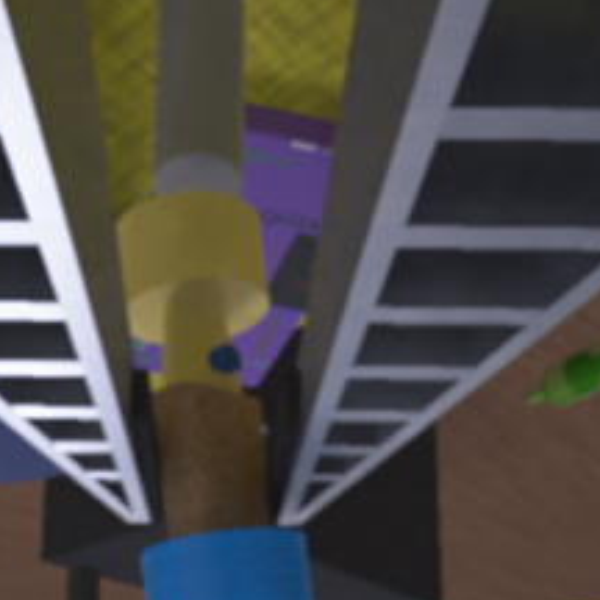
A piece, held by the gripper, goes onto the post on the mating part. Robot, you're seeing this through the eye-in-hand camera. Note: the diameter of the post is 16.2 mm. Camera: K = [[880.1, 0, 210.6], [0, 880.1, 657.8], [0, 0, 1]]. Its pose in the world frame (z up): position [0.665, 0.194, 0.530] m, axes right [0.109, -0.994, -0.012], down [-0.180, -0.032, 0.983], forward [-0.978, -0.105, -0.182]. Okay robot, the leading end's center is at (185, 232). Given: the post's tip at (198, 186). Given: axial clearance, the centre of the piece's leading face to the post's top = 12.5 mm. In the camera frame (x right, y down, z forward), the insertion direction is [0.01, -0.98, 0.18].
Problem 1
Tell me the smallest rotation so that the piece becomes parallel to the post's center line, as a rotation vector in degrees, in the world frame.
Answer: [-8, 7, 0]

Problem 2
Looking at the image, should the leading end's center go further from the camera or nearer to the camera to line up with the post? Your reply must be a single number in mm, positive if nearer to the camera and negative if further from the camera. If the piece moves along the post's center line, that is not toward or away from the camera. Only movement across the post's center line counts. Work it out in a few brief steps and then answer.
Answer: Leading end at (185, 232), post at (198, 186)
Gap along the axis ≈ 12.5 mm
Pushed straight on, it lands at (186, 168)
Its miss has a component of 18.1 px nearer to the camera
Scale that way ≈ 4.06 px/mm
Offset = 18.1 / 4.06 = 4.5 mm
Answer: -4.5

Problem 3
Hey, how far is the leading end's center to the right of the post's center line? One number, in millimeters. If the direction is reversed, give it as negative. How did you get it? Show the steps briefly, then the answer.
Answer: Leading end at (185, 232), post at (198, 186)
Gap along the axis ≈ 12.5 mm
Pushed straight on, it lands at (186, 168)
Its miss has a component of 12.3 px to the left
Scale that way ≈ 5.65 px/mm
Offset = 12.3 / 5.65 = 2.2 mm
Answer: -2.2

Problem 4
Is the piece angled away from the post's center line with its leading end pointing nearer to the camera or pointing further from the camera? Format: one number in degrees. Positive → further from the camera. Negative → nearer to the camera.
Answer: -8

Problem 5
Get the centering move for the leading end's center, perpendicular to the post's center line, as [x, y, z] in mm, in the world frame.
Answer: [-4.3, -2.5, 0.0]

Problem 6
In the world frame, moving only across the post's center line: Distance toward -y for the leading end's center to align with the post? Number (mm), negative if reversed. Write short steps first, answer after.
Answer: Move to the right ≈ 2.2 mm, along [0.08, -1.00, 0.00]
Move further from the camera ≈ 4.5 mm, along [-1.00, -0.08, 0.00]
y: 2.2 × -1.0 + 4.5 × -0.08 = -2.6 mm
Answer: 2.6

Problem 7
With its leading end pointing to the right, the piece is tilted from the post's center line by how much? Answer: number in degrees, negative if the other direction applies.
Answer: -8

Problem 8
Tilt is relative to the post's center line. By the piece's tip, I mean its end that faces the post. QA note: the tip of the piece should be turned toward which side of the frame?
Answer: Right

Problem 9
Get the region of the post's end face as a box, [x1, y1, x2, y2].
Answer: [153, 153, 243, 217]

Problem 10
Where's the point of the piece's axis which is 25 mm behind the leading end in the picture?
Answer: (202, 374)

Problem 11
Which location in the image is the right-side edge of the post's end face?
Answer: (243, 188)

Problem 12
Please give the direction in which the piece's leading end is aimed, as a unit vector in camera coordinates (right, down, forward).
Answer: [-0.12, -0.99, 0.05]

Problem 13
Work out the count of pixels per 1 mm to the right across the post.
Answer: 5.6

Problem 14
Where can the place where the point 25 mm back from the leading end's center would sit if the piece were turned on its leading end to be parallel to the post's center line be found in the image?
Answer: (182, 366)

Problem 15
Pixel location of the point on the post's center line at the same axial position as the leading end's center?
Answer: (197, 249)
